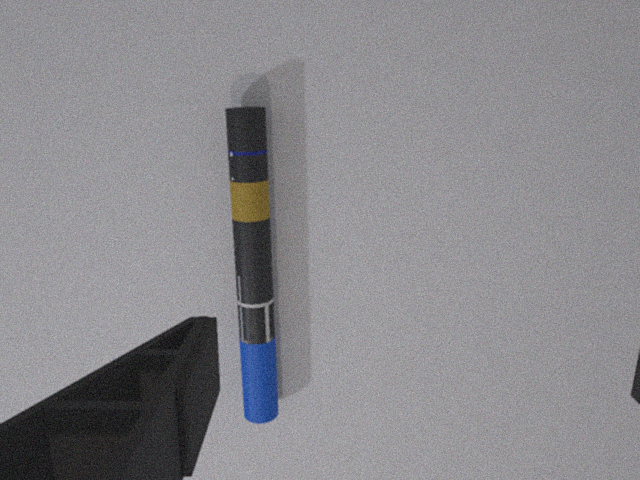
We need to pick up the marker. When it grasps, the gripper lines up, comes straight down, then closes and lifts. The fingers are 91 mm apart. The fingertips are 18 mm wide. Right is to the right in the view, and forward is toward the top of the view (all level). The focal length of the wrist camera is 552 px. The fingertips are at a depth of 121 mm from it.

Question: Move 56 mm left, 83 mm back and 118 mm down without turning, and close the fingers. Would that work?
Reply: Yes

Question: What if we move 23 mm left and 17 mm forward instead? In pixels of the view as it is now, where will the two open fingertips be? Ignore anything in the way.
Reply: (104, 282) and (538, 287)
